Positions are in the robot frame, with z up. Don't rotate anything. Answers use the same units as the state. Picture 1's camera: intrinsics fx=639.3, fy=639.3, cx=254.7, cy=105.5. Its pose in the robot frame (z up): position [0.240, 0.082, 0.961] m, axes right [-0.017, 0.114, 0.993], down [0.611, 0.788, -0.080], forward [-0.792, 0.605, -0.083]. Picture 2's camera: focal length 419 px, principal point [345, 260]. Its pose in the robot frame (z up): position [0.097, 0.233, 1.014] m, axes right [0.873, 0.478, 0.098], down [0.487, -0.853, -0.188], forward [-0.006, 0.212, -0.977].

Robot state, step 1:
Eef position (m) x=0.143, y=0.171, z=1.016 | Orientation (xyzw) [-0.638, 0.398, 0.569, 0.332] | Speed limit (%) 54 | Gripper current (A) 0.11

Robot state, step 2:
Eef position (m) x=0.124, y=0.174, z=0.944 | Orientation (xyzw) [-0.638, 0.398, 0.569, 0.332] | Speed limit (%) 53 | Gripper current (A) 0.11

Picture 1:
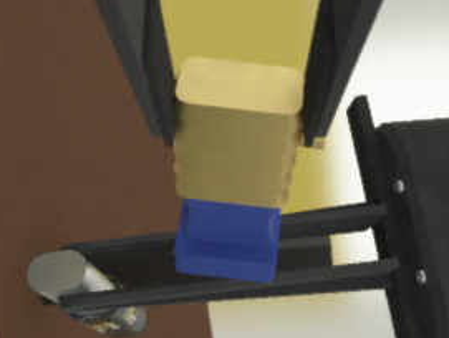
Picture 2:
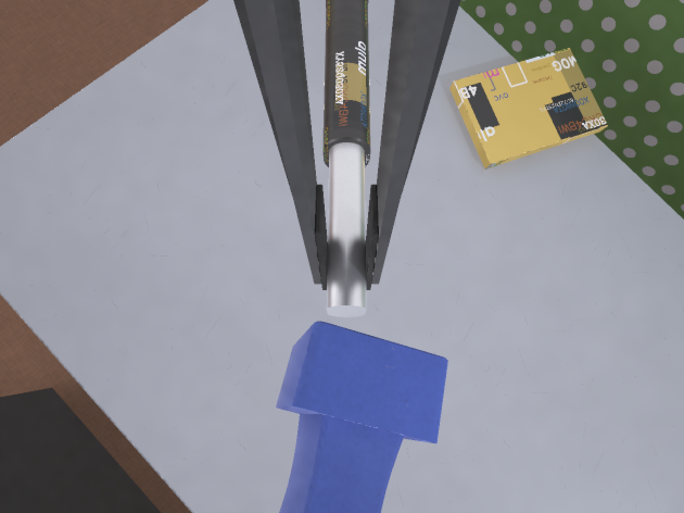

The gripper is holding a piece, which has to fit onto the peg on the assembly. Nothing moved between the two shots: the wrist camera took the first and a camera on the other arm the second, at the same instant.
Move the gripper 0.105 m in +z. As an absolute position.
x=0.124, y=0.174, z=1.049

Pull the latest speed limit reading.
53%
